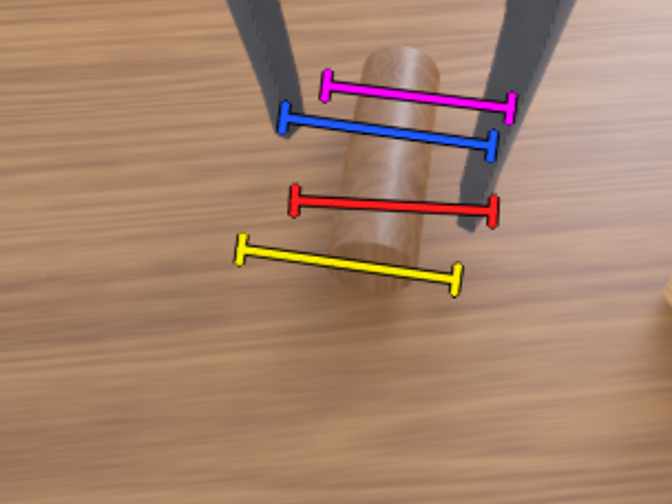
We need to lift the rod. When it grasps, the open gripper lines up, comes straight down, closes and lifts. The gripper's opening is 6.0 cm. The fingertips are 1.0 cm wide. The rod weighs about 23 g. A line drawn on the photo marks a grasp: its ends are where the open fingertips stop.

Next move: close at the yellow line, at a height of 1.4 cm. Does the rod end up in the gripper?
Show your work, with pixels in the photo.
Open fingertips: (241, 249) and (456, 279)
Way in: clear.
The fingers overlap it by 1.1 cm from their tips.
Width at the pads: 2.4 cm
Once gripped, the pads press on it about 10° from head-on.
Weight: about 23 g
Center of mass: (387, 163), 3.7 cm horizontally from the middle of where it's gripped
The pads can hold that.
Answer: Yes.
